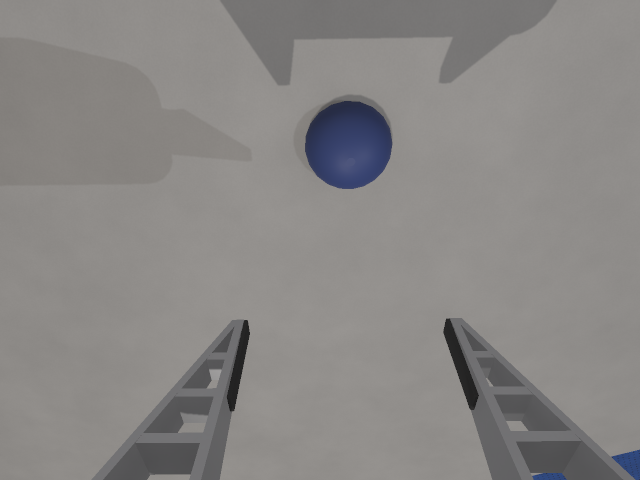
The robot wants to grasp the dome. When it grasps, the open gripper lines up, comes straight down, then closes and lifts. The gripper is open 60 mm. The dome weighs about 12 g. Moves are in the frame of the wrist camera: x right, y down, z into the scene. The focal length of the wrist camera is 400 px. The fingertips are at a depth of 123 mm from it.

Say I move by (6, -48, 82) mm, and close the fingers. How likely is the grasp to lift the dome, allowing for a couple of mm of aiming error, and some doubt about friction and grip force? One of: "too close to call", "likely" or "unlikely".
unlikely
